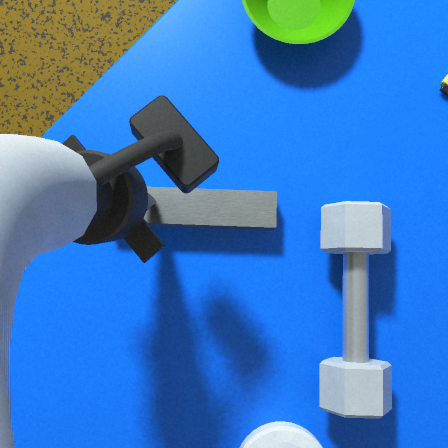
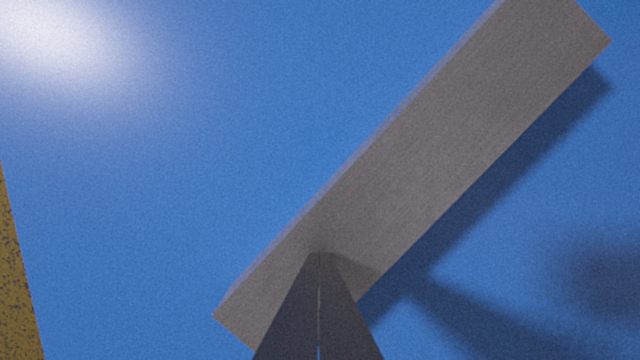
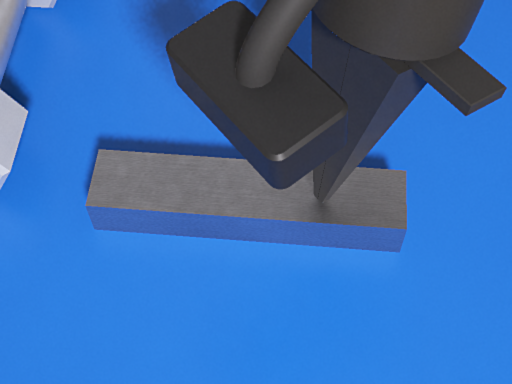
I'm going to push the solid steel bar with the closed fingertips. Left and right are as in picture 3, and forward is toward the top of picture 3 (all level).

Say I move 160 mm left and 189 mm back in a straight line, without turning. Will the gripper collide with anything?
Yes.
